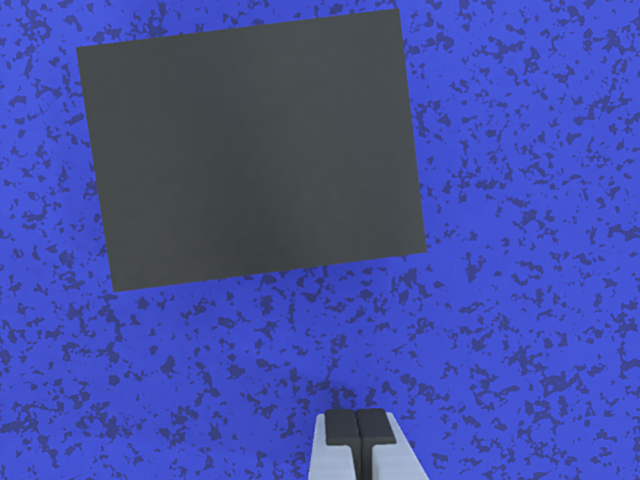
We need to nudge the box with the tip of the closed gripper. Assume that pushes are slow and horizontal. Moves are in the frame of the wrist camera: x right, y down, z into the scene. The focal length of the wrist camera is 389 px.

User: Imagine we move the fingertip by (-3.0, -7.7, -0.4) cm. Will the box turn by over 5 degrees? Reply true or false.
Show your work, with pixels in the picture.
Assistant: The push goes from (355, 451) to (238, 158).
In the picture, it goes mostly up.
The center of mass is at (263, 162).
The push's line passes left of the center of mass.
Pushing up, left of the center of mass, turns it clockwise.
Answer: true

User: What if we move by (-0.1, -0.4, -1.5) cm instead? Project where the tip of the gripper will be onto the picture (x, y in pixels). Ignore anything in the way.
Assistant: (357, 473)
